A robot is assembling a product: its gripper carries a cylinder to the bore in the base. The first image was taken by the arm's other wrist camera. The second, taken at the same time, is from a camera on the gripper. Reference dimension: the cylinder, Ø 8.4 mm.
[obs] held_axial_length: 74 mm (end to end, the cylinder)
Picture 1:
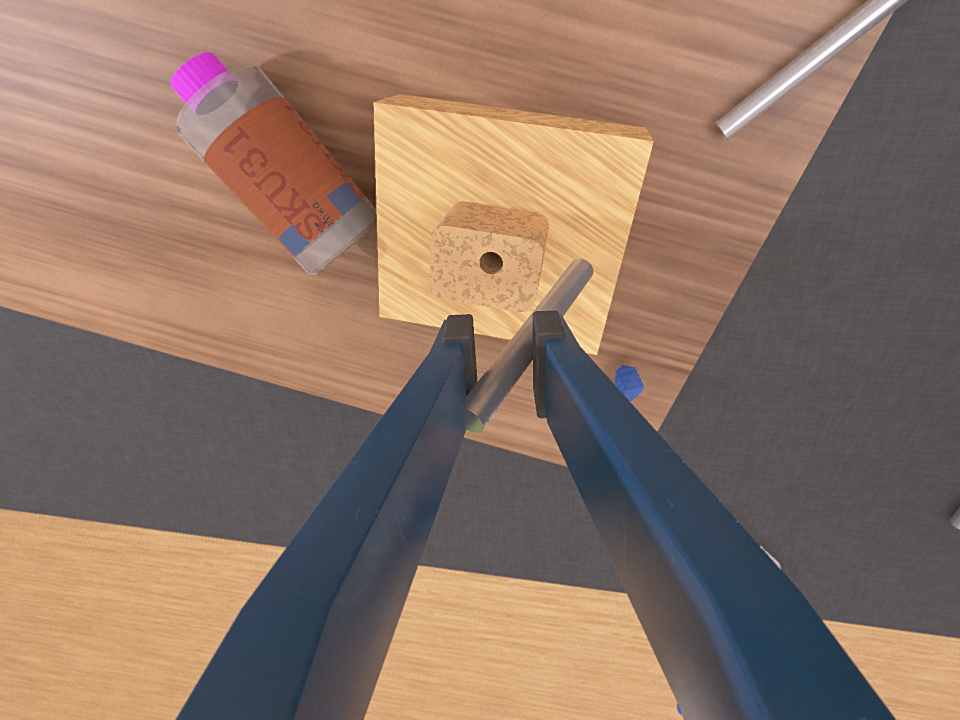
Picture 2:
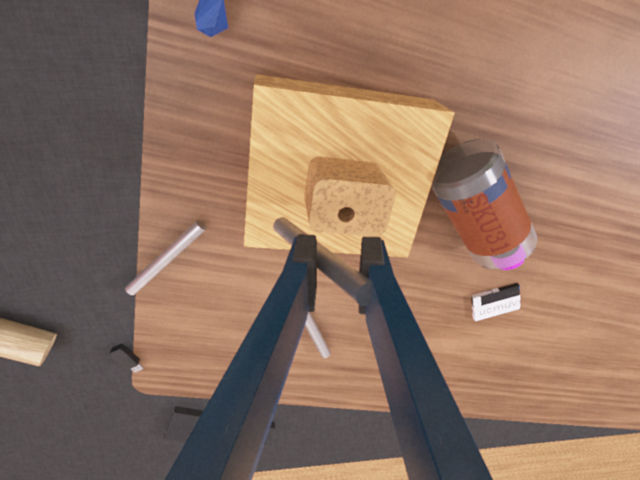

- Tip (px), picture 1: (581, 269)
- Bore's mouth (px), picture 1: (491, 263)
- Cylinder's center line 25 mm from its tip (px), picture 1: (550, 310)
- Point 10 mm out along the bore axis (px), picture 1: (486, 274)
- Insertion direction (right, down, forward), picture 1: [0.17, -0.54, 0.82]
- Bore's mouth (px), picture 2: (346, 214)
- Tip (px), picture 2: (281, 225)
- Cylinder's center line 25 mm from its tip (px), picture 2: (303, 243)
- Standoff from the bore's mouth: 5.9 mm
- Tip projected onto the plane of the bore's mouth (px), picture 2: (281, 219)
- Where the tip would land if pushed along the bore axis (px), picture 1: (582, 262)
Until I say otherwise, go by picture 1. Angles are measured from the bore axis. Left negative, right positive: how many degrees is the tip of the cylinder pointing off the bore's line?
17.9°
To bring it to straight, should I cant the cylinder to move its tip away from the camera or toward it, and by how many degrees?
Tip away from the camera, 14.4°
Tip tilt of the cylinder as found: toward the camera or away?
As found, the tip is tilted 14.4° toward the camera.
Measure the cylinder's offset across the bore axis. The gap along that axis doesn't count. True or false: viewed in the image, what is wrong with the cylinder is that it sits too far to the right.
True
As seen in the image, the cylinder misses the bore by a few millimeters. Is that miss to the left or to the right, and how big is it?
To the right, 31.2 mm
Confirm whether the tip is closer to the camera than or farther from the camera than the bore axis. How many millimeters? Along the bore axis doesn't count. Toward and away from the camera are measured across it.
7.8 mm closer
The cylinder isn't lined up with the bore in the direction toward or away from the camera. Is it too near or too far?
Too near
